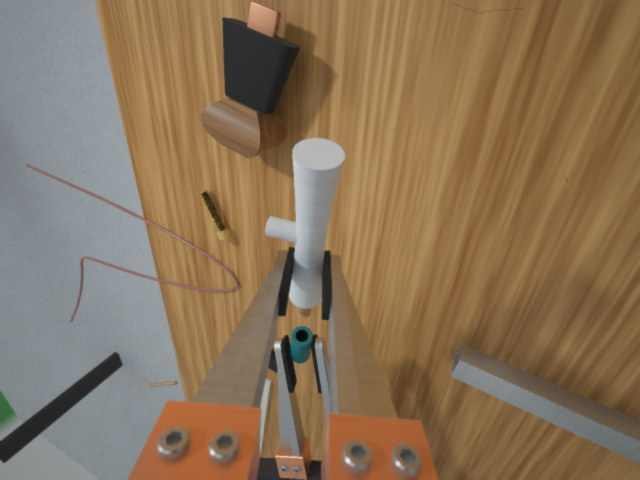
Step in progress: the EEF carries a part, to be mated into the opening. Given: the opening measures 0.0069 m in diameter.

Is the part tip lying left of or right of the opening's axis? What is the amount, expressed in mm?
left, 0.1 mm

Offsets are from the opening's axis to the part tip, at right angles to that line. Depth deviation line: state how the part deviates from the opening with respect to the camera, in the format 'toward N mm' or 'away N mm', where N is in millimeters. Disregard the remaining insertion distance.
toward 1.9 mm
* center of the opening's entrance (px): [301, 335]
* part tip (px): [303, 312]
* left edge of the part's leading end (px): [296, 311]
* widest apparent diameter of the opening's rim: 13 px
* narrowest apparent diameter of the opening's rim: 12 px
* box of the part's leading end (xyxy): [296, 305, 311, 318]
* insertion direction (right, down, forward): [-0.08, 0.65, 0.75]
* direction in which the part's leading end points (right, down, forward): [-0.08, 0.65, 0.75]
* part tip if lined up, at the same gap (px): [304, 308]
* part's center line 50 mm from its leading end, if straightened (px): [310, 241]
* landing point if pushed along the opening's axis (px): [301, 339]
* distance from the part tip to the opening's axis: 1.9 mm
